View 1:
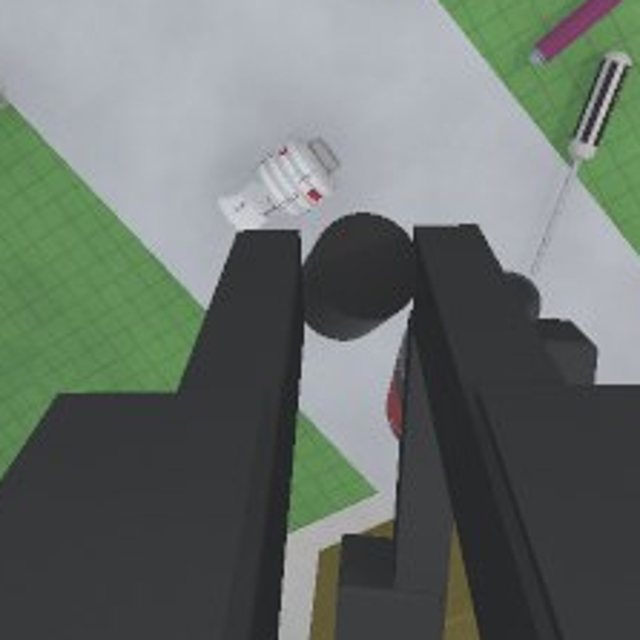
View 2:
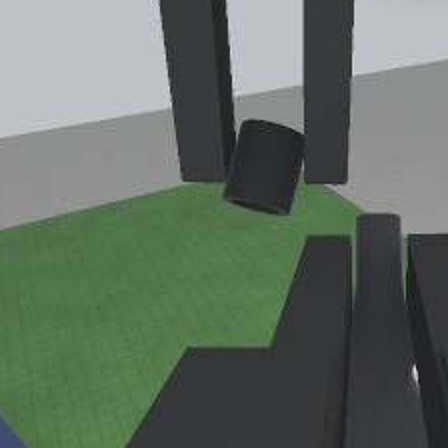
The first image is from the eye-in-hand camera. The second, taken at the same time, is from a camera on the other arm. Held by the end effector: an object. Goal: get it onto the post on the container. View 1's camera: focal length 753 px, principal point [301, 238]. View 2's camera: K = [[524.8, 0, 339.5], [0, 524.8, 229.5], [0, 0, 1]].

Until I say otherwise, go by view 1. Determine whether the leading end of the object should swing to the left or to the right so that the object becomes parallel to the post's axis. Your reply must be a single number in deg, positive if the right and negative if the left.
13.3
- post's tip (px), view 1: [509, 300]
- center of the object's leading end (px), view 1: [341, 293]
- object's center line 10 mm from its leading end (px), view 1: [353, 279]
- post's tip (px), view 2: [378, 217]
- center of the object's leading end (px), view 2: [256, 207]
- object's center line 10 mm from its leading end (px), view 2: [265, 168]
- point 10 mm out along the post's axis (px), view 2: [377, 178]
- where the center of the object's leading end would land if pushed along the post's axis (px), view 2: [255, 217]
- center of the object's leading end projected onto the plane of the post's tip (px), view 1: [341, 297]
